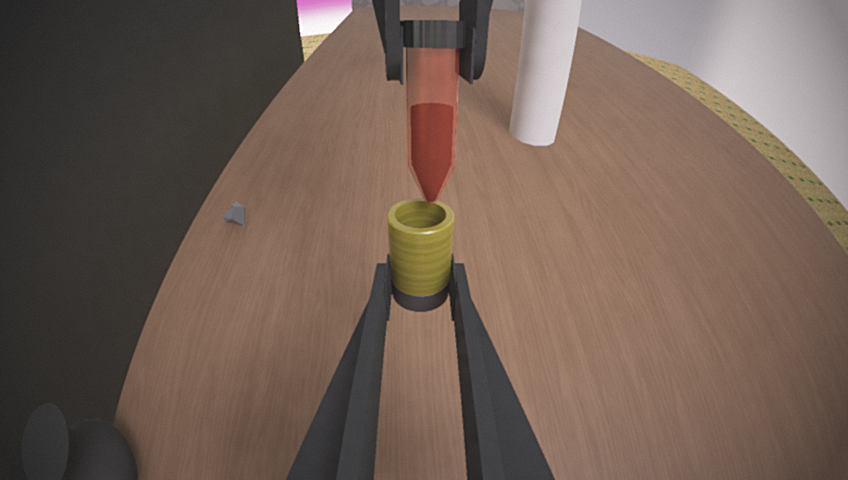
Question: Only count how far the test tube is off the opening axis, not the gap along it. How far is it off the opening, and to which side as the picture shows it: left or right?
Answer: 3.5 mm to the right

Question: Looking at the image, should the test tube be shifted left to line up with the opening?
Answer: Yes

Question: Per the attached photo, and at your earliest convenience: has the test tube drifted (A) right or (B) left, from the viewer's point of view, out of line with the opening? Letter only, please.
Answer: A

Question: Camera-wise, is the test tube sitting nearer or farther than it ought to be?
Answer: farther
